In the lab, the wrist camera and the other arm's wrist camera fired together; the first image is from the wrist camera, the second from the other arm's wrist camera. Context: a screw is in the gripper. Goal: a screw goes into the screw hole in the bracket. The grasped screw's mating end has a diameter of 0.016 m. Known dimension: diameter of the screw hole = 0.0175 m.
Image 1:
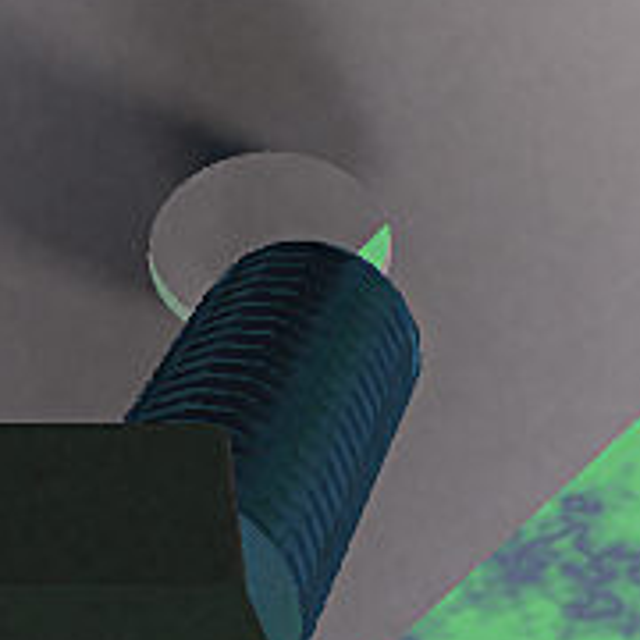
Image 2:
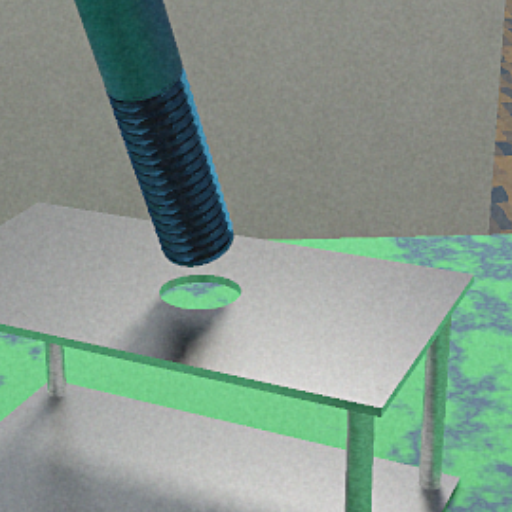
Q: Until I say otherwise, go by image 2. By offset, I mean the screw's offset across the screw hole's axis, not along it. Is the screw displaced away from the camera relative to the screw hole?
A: Yes
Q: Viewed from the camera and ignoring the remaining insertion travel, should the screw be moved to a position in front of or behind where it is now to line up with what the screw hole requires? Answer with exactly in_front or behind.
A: in_front
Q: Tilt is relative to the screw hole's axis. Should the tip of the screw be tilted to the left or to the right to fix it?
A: The tip should be tilted to the left.
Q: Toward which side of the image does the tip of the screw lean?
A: Right
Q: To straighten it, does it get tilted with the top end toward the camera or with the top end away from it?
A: Top away
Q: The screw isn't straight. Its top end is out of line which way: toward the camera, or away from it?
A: toward
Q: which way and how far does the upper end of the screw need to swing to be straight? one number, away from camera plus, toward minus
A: +17°
